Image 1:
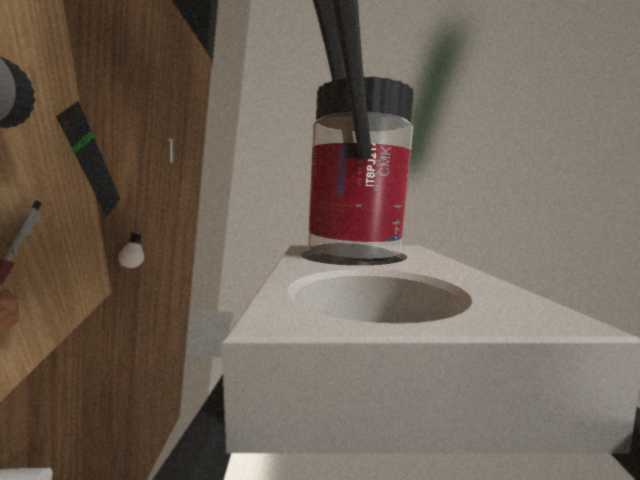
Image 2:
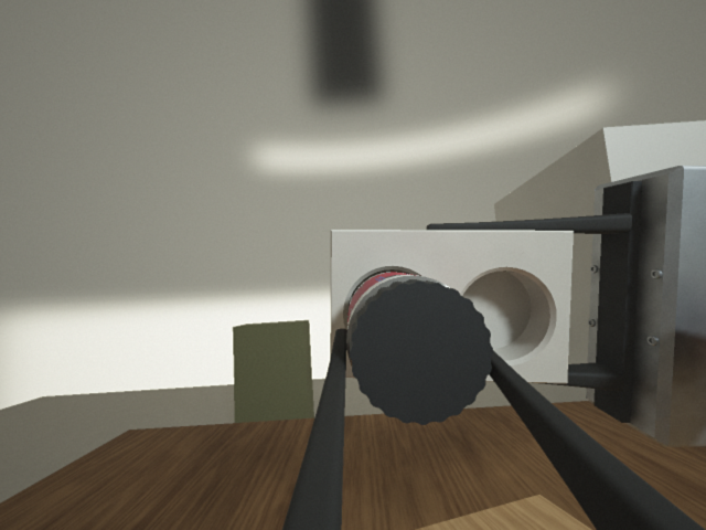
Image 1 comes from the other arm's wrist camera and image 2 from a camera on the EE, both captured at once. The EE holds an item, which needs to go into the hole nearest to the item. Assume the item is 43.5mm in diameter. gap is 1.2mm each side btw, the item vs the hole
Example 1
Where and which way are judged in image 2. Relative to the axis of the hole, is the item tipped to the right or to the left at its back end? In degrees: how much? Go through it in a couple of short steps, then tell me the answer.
Leading end at (391, 315)
50 mm back along its center line: (408, 337)
If it were straight, that would be at (400, 344)
The difference has a component of 8.3 px to the right
At about 2.88 px/mm, that's 8.3 / 2.88 = 2.9 mm
Its back end leans asin(2.9 / 50) = 3° that way, so its leading end points to the left
=> 3° right
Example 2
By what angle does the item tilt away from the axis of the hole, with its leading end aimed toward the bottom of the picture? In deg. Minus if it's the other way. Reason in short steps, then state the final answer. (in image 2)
Leading end at (391, 315)
50 mm back along its center line: (408, 337)
If it were straight, that would be at (400, 344)
The difference has a component of 6.8 px toward the top of the picture
At about 2.82 px/mm, that's 6.8 / 2.82 = 2.4 mm
Its back end leans asin(2.4 / 50) = 3° that way, so its leading end points toward the bottom of the picture
=> 3
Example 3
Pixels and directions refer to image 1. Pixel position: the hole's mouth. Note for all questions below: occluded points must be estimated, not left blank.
(352, 254)
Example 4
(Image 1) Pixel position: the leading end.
(353, 251)
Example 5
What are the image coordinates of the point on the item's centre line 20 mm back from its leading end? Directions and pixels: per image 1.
(356, 209)
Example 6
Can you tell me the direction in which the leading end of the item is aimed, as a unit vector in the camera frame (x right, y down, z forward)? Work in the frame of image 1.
[-0.05, 0.98, 0.18]
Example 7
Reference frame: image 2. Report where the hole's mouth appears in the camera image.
(392, 314)
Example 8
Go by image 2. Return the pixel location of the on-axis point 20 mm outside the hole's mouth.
(395, 323)
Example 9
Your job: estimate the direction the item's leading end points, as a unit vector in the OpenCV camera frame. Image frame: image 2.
[-0.01, 0.00, 1.00]
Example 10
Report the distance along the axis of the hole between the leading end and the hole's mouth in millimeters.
1.6 mm
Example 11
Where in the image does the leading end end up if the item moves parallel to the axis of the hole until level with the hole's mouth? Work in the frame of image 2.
(391, 314)
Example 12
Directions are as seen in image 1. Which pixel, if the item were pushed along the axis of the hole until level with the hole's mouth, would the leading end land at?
(353, 254)
